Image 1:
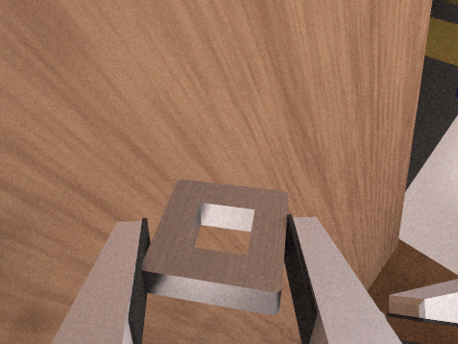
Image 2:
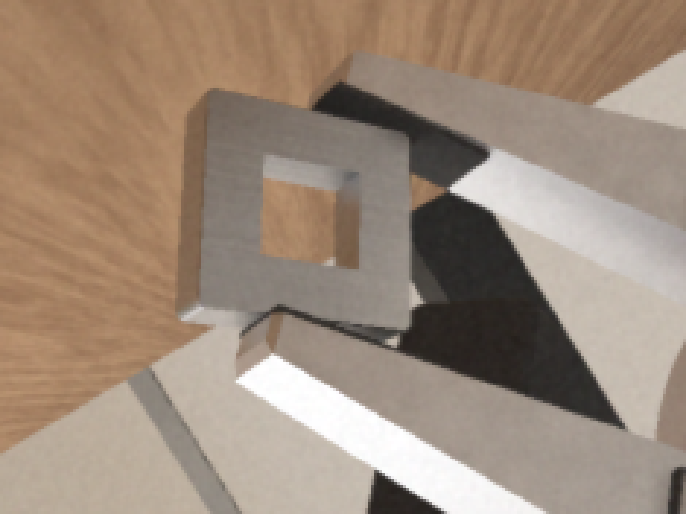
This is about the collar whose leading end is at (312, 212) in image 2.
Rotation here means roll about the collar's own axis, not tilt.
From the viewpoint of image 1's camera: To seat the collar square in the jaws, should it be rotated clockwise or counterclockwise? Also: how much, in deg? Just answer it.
14° counterclockwise
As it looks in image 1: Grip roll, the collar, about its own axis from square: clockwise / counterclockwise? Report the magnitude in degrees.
14° clockwise
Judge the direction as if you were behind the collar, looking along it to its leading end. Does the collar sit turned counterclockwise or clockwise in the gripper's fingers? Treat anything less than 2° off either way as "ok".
Clockwise
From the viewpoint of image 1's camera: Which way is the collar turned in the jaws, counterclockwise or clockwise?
Clockwise
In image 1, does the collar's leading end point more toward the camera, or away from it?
Away
